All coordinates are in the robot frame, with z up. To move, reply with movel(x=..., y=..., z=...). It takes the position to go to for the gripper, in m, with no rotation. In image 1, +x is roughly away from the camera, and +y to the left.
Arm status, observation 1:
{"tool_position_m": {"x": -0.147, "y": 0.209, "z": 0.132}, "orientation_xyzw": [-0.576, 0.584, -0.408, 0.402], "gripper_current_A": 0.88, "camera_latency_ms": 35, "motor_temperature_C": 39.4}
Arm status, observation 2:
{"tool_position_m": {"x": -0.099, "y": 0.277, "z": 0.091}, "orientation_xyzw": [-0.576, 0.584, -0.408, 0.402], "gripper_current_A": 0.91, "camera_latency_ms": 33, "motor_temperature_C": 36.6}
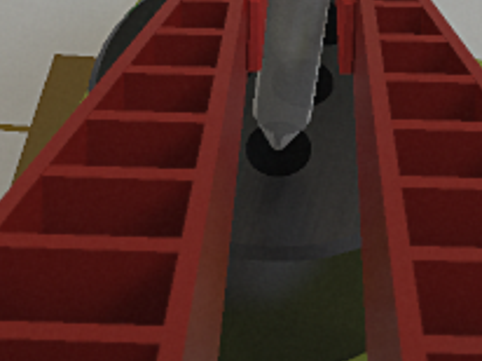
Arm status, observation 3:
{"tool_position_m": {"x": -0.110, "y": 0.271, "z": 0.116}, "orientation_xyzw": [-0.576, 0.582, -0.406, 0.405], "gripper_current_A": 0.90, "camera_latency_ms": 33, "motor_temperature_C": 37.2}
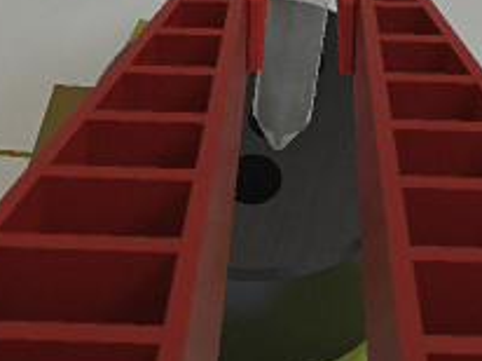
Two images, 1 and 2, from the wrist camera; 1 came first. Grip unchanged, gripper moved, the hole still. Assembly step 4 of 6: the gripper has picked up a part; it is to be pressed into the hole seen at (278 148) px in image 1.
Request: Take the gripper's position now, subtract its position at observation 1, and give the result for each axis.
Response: {"x": 0.037, "y": 0.062, "z": -0.016}
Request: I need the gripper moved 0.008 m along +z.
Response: movel(x=-0.110, y=0.271, z=0.124)
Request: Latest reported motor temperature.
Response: 37.2 C
